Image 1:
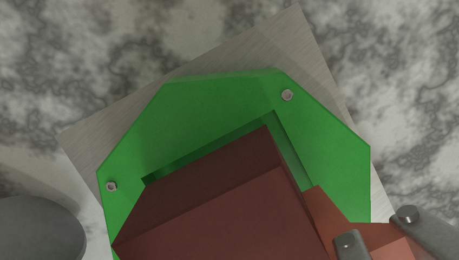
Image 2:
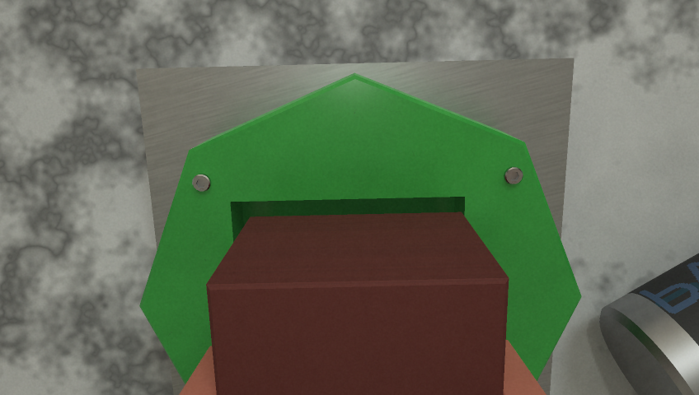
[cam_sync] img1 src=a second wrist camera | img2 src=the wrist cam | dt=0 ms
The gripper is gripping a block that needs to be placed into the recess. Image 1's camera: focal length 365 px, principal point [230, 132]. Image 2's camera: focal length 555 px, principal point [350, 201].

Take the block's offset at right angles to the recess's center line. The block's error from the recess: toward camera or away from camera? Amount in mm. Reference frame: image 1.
Away from camera, 0.7 mm.

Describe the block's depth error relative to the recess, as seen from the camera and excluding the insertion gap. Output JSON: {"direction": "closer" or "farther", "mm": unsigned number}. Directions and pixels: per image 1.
{"direction": "farther", "mm": 0.7}

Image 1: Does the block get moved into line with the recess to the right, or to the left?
right

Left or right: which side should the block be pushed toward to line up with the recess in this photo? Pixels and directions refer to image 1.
right

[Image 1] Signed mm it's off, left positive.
1.9 mm
